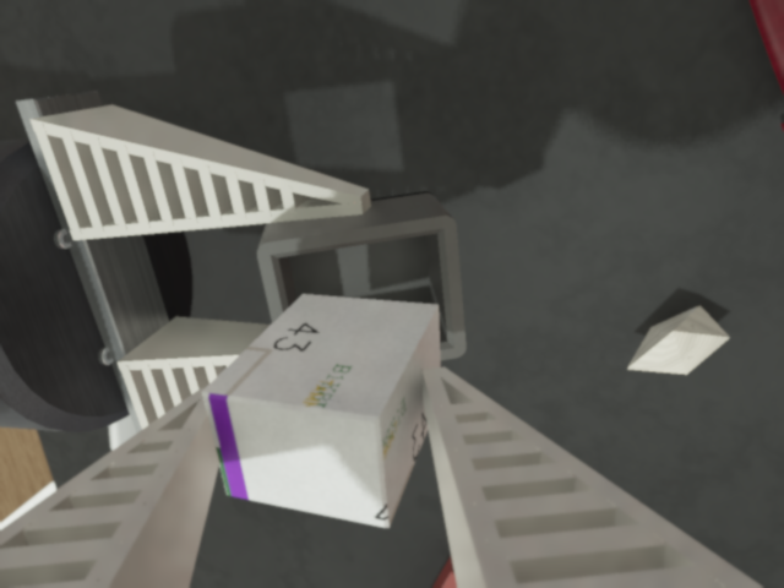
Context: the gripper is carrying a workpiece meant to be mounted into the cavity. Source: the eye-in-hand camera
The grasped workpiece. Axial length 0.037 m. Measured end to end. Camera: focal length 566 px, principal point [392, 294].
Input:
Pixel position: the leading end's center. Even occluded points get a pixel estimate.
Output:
[373, 343]

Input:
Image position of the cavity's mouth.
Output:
[367, 304]

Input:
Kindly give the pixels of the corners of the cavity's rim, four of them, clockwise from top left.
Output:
[277, 259], [438, 235], [448, 344], [300, 368]

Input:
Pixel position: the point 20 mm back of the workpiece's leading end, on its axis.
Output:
[336, 398]

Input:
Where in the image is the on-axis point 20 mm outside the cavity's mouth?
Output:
[375, 345]

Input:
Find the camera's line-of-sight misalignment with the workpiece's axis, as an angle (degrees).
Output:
36

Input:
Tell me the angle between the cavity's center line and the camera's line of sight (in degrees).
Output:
24

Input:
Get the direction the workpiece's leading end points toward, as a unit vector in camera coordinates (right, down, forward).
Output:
[0.30, -0.42, 0.86]

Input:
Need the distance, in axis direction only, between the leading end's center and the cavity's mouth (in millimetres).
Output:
10.1

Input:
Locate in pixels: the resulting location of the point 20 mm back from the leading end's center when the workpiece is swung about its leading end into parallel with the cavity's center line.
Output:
[383, 395]

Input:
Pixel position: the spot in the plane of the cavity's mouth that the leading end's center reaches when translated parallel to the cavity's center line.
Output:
[369, 322]

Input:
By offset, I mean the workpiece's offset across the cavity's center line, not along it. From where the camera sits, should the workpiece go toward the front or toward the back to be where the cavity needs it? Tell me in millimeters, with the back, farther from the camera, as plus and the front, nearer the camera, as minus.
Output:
-4.6 mm

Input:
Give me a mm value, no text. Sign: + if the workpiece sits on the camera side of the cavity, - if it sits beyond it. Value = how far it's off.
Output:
-4.6

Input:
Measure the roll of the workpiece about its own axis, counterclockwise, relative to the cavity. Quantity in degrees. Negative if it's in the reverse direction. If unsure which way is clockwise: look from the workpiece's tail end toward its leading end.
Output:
-3

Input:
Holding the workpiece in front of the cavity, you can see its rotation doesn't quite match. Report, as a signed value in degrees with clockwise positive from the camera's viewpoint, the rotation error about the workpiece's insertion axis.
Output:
+3 degrees

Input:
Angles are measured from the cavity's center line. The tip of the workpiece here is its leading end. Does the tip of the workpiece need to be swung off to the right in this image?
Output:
No.

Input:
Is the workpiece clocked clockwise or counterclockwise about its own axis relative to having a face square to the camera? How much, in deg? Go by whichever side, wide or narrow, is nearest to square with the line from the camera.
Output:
33 degrees counterclockwise
